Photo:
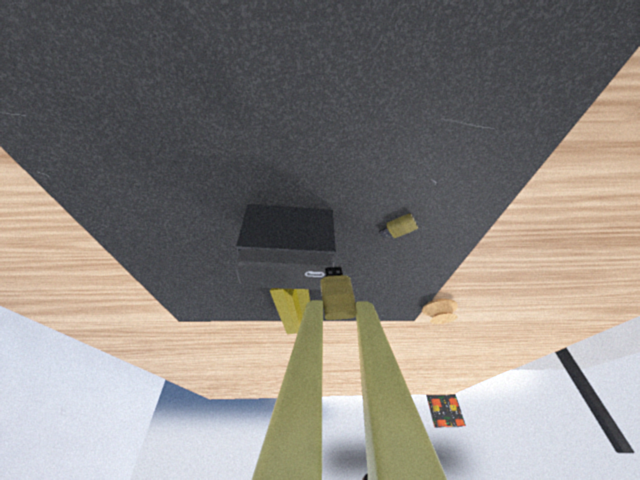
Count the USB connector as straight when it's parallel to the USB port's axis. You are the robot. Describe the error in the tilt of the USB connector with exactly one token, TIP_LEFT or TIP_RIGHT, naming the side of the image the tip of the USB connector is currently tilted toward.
TIP_LEFT

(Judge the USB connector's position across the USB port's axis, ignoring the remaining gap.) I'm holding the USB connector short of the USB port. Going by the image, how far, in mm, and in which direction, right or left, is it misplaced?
9.6 mm, right

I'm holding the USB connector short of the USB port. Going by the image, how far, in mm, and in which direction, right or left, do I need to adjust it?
9.6 mm, left

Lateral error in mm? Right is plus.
9.6 mm

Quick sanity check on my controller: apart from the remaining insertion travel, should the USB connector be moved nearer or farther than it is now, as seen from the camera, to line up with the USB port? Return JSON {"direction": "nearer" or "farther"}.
{"direction": "farther"}

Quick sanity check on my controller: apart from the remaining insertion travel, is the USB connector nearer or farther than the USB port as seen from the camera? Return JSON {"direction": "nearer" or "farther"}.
{"direction": "nearer"}

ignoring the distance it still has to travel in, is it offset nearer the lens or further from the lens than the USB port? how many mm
nearer the lens, 17.4 mm
